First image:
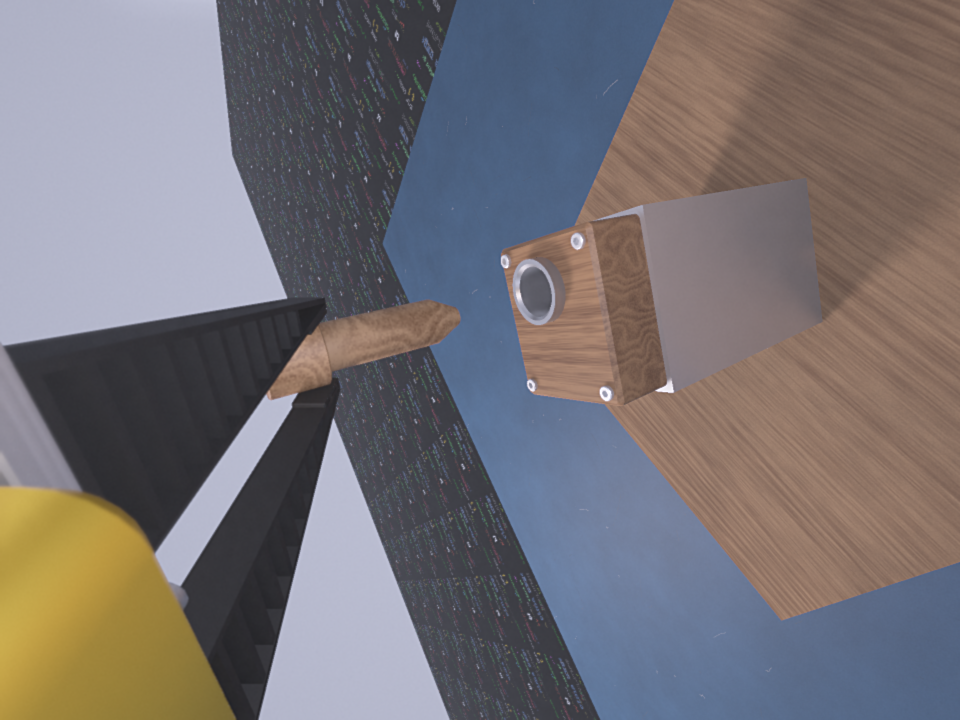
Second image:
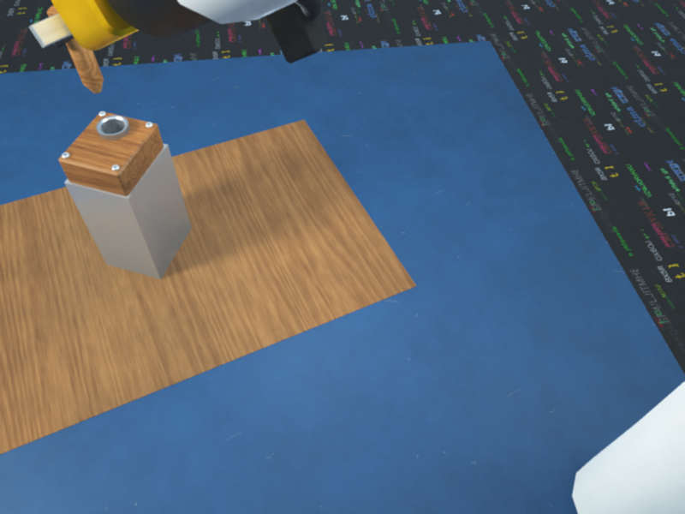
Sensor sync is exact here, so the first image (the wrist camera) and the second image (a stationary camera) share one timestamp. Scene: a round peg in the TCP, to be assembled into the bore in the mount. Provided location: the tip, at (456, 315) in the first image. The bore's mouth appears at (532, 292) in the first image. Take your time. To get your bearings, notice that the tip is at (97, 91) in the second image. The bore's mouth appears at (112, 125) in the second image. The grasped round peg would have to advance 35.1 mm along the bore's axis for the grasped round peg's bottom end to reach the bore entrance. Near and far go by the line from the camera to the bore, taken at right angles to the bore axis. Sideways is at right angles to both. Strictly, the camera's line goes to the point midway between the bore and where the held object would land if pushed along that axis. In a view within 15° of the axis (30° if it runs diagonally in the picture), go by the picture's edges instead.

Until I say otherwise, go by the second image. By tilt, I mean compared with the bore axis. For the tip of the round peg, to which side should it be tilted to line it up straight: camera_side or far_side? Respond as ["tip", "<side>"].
["tip", "far_side"]
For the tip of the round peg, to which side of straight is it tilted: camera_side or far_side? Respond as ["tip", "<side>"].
["tip", "camera_side"]
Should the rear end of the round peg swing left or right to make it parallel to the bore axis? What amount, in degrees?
Right, 1°
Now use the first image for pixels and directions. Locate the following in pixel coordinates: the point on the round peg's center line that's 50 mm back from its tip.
(316, 349)
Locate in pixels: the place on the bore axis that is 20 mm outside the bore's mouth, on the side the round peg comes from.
(491, 303)
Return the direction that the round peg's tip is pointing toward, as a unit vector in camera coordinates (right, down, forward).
[0.85, -0.26, 0.46]
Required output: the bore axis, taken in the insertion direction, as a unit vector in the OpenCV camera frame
[0.83, -0.27, 0.48]
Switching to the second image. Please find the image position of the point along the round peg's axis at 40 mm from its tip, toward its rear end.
(78, 44)
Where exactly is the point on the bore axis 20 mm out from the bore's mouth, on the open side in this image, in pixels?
(105, 105)
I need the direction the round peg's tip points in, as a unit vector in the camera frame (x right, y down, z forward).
[0.00, 0.62, 0.78]
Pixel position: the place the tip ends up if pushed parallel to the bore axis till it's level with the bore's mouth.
(110, 125)
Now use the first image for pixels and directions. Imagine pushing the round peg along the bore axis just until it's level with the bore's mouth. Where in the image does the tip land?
(531, 296)
